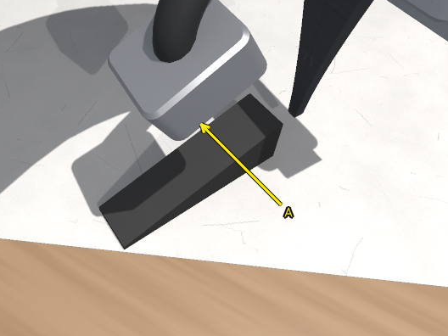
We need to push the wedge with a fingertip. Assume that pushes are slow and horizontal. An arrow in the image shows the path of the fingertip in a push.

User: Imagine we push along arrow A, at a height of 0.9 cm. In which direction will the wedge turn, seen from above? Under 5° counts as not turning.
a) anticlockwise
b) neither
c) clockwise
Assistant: a
